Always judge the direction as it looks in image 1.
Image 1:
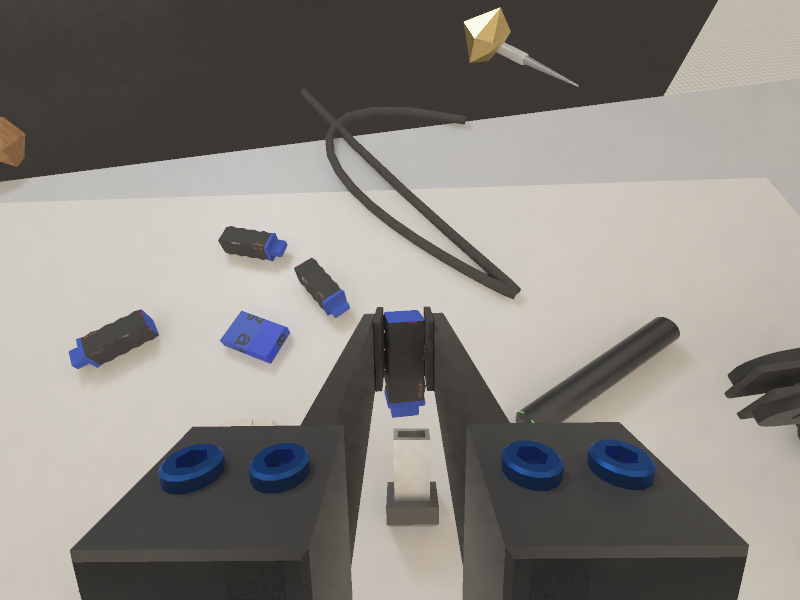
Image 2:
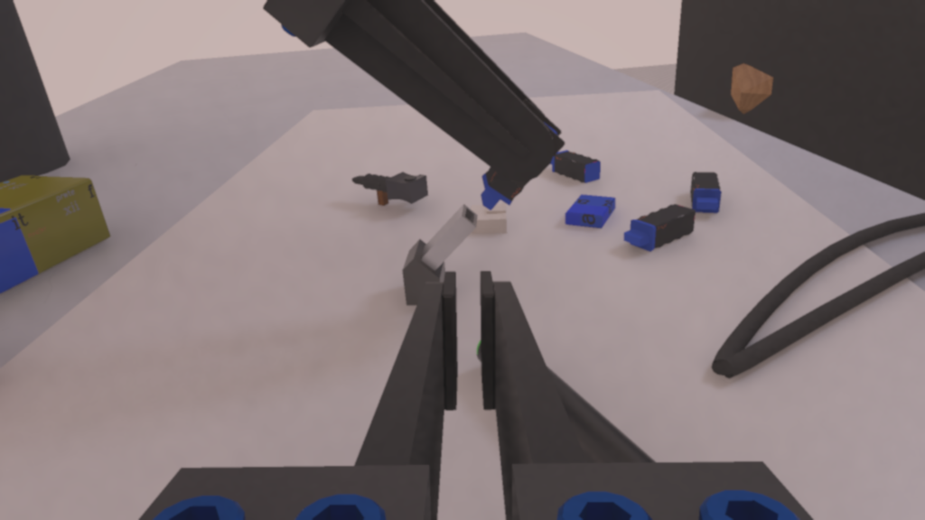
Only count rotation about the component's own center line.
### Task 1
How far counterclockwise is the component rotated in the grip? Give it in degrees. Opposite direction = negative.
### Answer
10
